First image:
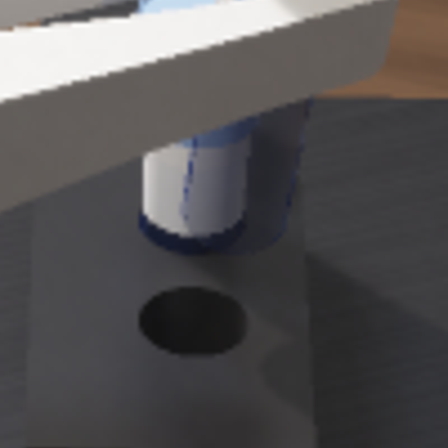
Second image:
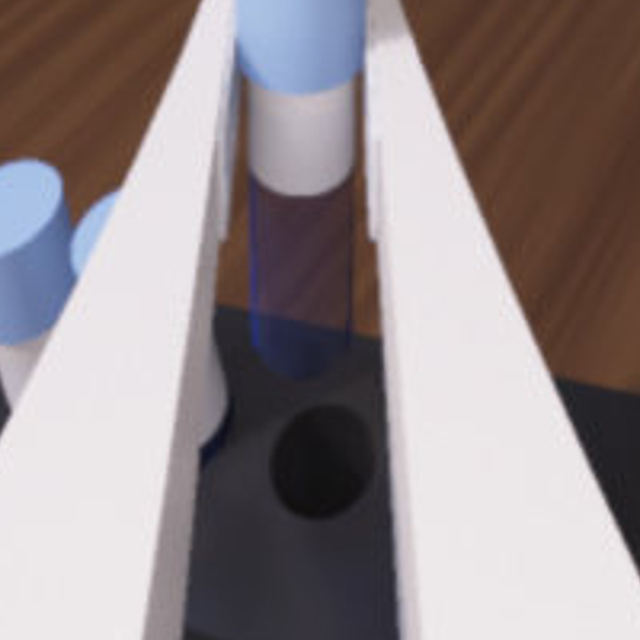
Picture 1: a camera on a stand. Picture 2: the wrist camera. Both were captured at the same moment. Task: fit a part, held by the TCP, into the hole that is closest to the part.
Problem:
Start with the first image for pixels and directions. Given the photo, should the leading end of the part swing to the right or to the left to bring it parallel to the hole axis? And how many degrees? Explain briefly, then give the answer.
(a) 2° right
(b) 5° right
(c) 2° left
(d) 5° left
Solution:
Leading end at (233, 219)
10 mm back along its center line: (245, 155)
If it were straight, that would be at (238, 145)
The difference has a component of 7.4 px to the right
At about 9.51 px/mm, that's 7.4 / 9.51 = 0.8 mm
Its back end leans asin(0.8 / 10) = 5° that way, so its leading end points to the left
Final answer: b
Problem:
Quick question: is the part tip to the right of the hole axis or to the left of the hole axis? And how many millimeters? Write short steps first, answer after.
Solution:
Leading end at (233, 219), hole at (193, 321)
Gap along the axis ≈ 13.2 mm
Pushed straight in, it lands at (226, 315)
Its miss has a component of 32.6 px to the right
Scale that way ≈ 9.16 px/mm
Offset = 32.6 / 9.16 = 3.6 mm
Final answer: right, 3.6 mm
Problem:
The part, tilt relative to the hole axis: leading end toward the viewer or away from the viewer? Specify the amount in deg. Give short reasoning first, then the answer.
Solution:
Leading end at (233, 219)
10 mm back along its center line: (245, 155)
If it were straight, that would be at (238, 145)
The difference has a component of 9.0 px toward the viewer
At about 5.62 px/mm, that's 9.0 / 5.62 = 1.6 mm
Its back end leans asin(1.6 / 10) = 9° that way, so its leading end points away from the viewer
Final answer: away, 9°
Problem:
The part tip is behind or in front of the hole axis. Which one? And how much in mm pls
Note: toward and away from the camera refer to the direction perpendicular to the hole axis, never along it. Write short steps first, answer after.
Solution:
The first image: leading end at (233, 219), hole at (193, 321)
The second image: leading end at (302, 334), hole at (322, 459)
Let g be the gap along the axis, d the offset away from the first image's camera, and s the offset to the right in the first image
s ≈ 3.6 mm
In the first image it looks 11.2 mm out along the axis: 0.78 g + 0.63 d = 11.2
In the second image it looks 1.0 mm across the axis (right is positive): -0.79 d + 0.61 s = 1.0
Solving: g = 13.1 mm, d = 1.5 mm
Final answer: behind, 1.5 mm
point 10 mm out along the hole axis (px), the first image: (198, 249)
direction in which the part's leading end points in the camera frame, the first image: [-0.05, 0.68, 0.74]
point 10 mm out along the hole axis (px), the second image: (306, 390)
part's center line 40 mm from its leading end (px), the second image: (300, 25)
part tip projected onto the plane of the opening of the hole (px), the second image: (323, 423)
